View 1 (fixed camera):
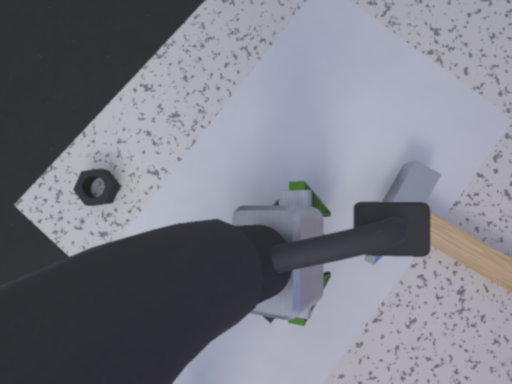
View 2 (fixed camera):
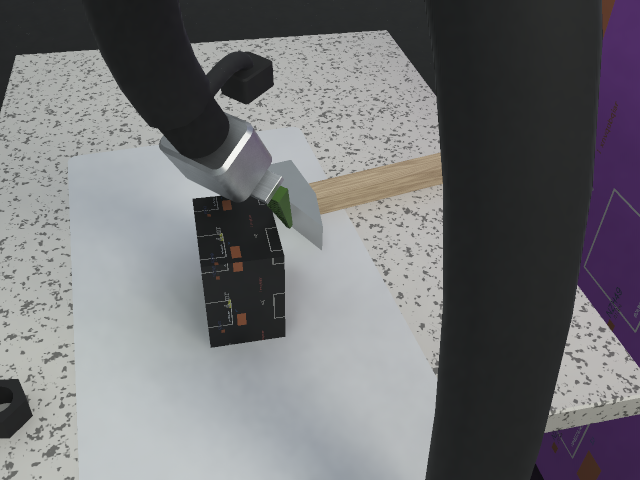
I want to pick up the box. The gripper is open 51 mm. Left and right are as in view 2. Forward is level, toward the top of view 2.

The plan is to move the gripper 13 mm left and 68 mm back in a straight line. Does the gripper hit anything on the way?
Yes
